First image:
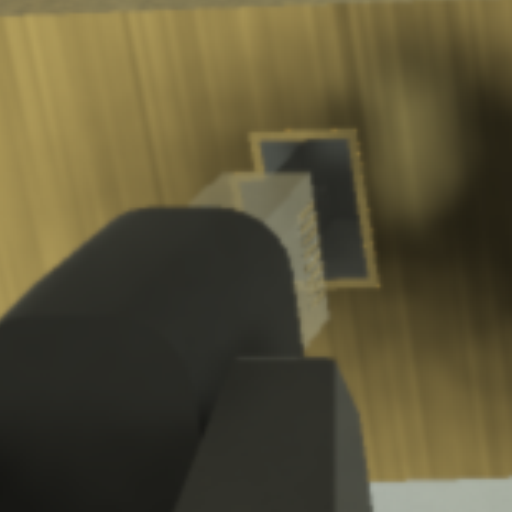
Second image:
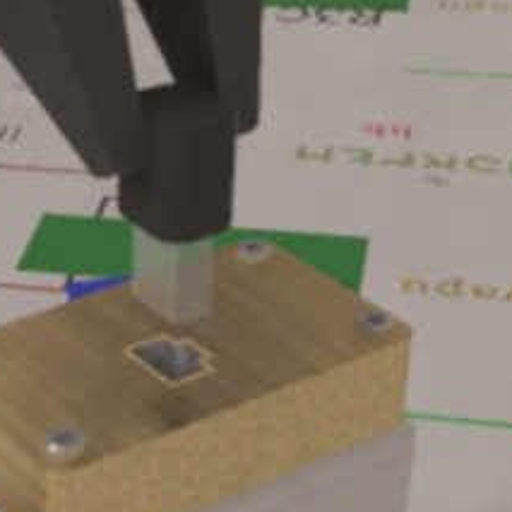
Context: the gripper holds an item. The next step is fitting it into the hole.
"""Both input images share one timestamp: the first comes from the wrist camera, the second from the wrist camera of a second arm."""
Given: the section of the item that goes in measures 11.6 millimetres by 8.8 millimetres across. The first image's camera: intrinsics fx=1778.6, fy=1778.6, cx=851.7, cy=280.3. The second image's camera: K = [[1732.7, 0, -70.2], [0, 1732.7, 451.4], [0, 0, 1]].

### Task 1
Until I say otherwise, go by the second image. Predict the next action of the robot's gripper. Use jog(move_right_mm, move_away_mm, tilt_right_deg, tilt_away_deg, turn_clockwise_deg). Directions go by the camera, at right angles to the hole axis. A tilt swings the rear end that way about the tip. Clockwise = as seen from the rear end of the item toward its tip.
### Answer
jog(-0.3, 1.0, -1, -1, -2)
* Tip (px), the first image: [277, 245]
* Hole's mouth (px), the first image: [315, 210]
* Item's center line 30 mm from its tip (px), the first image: [115, 421]
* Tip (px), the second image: [170, 305]
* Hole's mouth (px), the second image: [167, 360]
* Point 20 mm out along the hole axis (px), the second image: [170, 249]
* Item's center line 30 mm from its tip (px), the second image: [177, 126]
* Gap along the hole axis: 10.6 mm
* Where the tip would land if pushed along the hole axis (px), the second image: [169, 363]
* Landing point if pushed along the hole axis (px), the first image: [317, 199]
